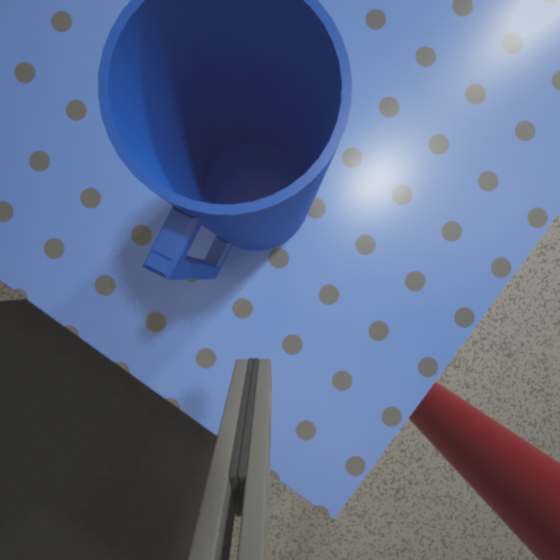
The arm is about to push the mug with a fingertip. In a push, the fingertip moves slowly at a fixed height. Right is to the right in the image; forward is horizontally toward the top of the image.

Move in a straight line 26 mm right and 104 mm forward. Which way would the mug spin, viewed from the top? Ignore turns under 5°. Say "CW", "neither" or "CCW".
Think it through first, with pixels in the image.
The push goes from (254, 374) to (320, 109).
In the image, it goes mostly up.
The center of mass is at (244, 178). Projected to the push's height, it's at (224, 123).
The push's line passes right of the center of mass.
Pushing up, right of the center of mass, turns it counterclockwise.
Answer: CCW
